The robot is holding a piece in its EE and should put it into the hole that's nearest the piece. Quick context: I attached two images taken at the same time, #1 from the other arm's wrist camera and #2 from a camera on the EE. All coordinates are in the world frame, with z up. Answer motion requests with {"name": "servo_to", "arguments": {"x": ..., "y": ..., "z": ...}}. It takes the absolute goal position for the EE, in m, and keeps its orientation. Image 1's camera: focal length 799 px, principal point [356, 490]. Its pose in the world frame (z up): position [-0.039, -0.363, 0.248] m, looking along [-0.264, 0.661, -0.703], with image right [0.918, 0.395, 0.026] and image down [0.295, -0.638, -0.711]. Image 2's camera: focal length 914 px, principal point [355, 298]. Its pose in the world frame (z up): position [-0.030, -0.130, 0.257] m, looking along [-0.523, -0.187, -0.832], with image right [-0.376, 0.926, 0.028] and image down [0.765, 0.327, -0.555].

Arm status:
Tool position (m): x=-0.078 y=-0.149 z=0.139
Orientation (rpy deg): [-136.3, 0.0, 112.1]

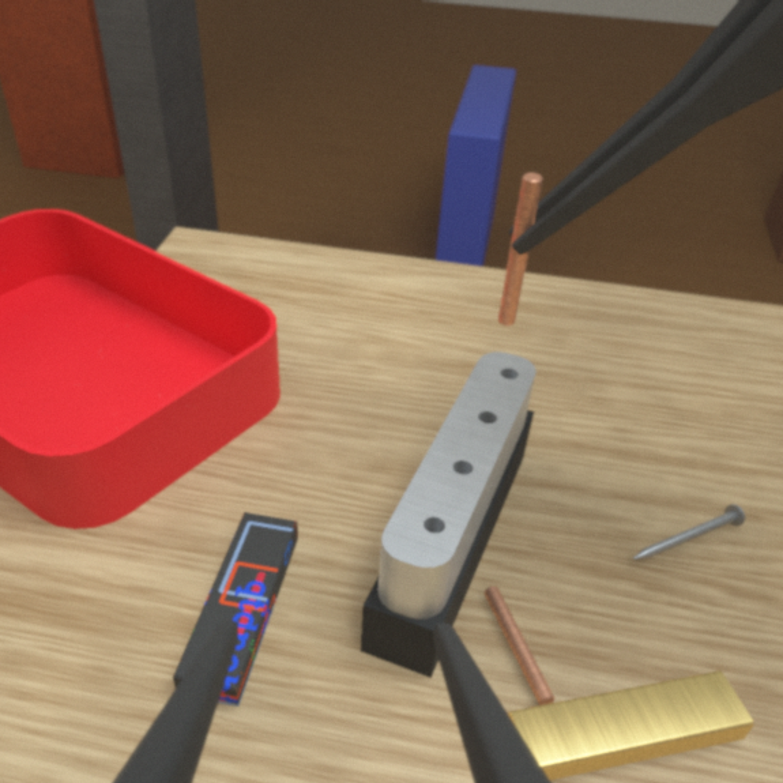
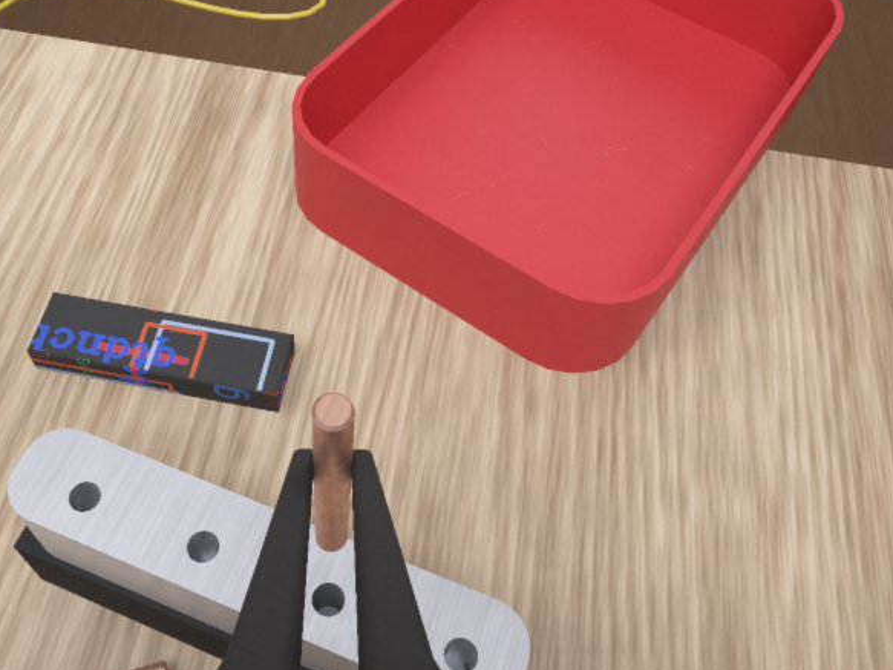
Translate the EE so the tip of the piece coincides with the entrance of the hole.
{"name": "servo_to", "arguments": {"x": -0.078, "y": -0.150, "z": 0.101}}
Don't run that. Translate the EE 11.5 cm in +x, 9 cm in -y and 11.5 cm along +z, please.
{"name": "servo_to", "arguments": {"x": 0.037, "y": -0.239, "z": 0.254}}
